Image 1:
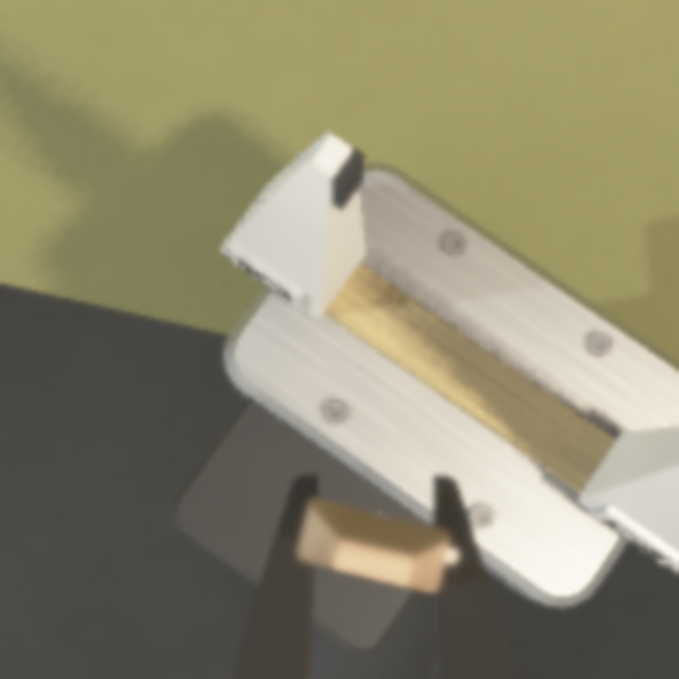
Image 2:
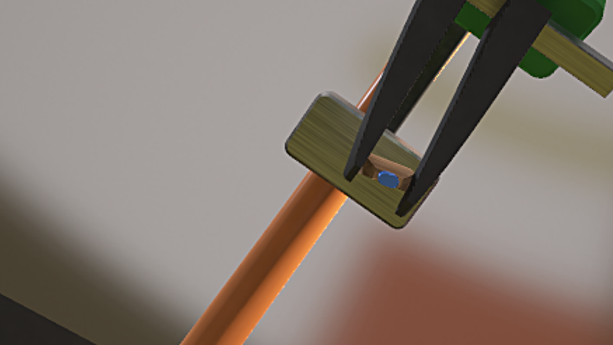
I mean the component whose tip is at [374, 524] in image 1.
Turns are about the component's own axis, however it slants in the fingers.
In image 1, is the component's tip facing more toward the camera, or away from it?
Away

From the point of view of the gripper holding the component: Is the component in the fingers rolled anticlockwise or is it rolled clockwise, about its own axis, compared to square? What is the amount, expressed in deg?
Clockwise, 13°

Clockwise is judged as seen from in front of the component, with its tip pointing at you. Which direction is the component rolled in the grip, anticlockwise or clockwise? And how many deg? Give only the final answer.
Anticlockwise, 13°

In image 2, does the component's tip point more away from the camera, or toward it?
Toward

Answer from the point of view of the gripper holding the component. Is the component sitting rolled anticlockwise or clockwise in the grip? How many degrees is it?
Clockwise, 13°
